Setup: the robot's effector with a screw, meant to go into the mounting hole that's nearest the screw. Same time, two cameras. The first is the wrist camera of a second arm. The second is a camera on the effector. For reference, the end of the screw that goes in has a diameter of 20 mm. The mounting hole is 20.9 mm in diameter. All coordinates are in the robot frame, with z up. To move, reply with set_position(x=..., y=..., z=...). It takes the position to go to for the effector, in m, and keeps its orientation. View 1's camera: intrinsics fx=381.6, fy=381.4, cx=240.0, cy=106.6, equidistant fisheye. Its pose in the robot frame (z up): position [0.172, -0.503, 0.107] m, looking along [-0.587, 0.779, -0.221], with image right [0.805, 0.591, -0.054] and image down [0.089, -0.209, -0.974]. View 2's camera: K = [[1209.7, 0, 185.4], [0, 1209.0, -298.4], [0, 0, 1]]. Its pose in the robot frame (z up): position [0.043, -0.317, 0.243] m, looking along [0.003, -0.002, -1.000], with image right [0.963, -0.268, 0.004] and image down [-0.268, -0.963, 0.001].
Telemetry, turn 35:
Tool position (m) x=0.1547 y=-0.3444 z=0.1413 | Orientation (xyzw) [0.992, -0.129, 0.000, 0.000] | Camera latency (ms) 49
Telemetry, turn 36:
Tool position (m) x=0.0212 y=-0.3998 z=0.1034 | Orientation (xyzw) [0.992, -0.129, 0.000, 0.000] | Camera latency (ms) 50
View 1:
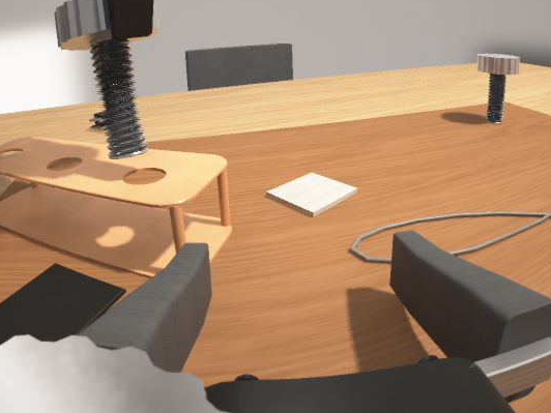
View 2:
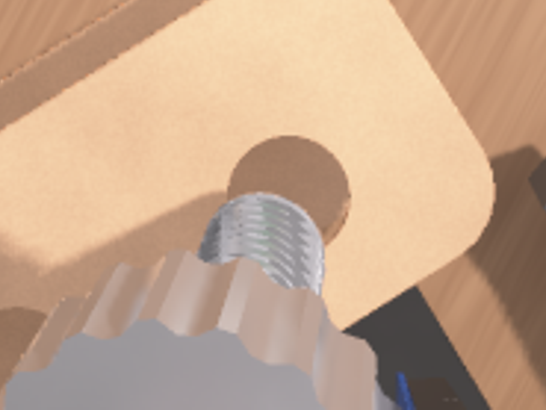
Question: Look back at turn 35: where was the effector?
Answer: x=0.1547 y=-0.3444 z=0.1413
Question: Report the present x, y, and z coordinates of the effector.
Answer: x=0.0212 y=-0.3998 z=0.1034
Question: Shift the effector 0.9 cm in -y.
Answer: set_position(x=0.0212, y=-0.4088, z=0.1034)
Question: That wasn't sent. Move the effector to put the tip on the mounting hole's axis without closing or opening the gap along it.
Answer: set_position(x=0.0269, y=-0.3968, z=0.1034)
